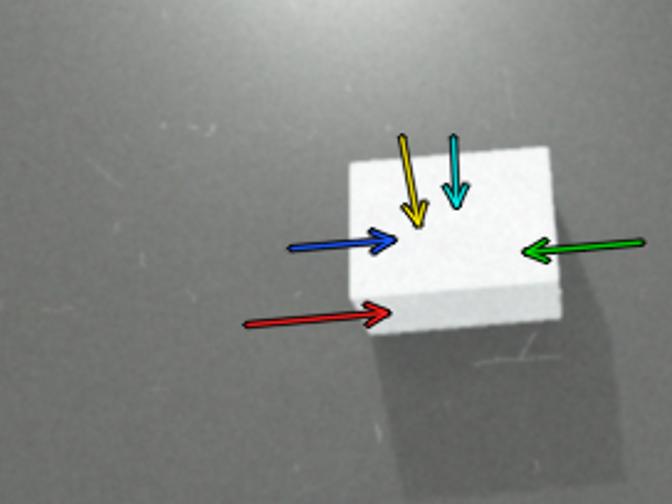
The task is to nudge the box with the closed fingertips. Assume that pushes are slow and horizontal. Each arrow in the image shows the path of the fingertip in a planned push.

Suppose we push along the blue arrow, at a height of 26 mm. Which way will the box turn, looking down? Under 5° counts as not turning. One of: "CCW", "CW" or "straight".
straight
